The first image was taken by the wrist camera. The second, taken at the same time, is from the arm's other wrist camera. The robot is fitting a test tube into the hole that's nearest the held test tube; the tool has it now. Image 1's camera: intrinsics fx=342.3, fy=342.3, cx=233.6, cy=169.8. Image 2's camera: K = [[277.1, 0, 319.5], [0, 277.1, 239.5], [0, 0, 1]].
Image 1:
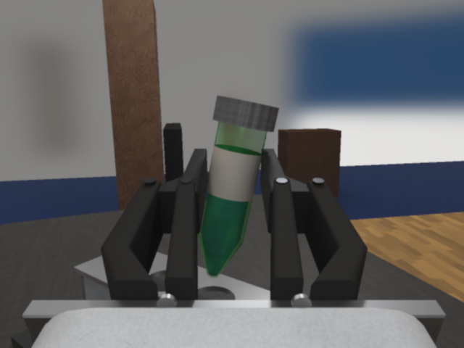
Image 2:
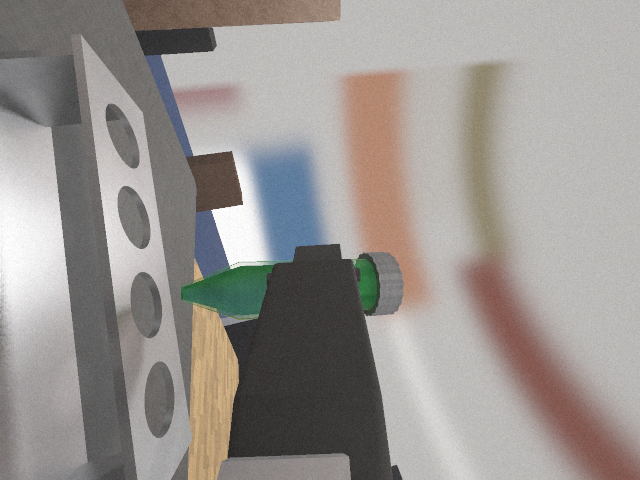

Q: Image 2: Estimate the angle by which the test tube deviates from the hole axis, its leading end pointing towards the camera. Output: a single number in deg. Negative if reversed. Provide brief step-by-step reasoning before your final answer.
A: If it were straight, the test tube would be seen about 73° from end-on
It's seen about 80° from end-on
Its back end leans 80 - 73 = 7° farther from the camera, so its leading end points closer to the camera
So: 7
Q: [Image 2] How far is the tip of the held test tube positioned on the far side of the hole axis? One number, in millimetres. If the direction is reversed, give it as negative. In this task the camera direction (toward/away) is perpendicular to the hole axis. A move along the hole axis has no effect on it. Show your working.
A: Image 2: leading end at x=182, y=293, hole at x=147, y=304
Image 1: leading end at x=212, y=274, hole at x=211, y=298
Let g be the gap along the axis, d the offset away from image 2's camera, and s the offset downward in image 2
s ≈ -1.5 mm
In image 2 it looks 12.8 mm out along the axis: 0.92 g + 0.39 d = 12.8
In image 1 it looks 1.1 mm across the axis (right is positive): 0.63 d + 0.78 s = 1.1
Solving: g = 12.4 mm, d = 3.6 mm
So: 3.6
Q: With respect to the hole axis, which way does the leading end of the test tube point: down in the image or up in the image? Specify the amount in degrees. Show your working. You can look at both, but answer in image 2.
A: Leading end at x=182, y=293
50 mm back along its center line: x=297, y=287
If it were straight, that would be at x=296, y=268
The difference has a component of 18.4 px down in the image
At about 2.14 px/mm, that's 18.4 / 2.14 = 8.6 mm
Its back end leans asin(8.6 / 50) = 10° that way, so its leading end points up in the image
So: 10 degrees up
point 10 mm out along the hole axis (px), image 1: x=210, y=282
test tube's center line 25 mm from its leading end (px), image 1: x=221, y=233
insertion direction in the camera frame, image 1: [0.01, 0.98, 0.19]
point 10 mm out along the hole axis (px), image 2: x=173, y=298
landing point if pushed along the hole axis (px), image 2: x=151, y=299
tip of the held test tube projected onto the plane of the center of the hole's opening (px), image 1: x=213, y=294
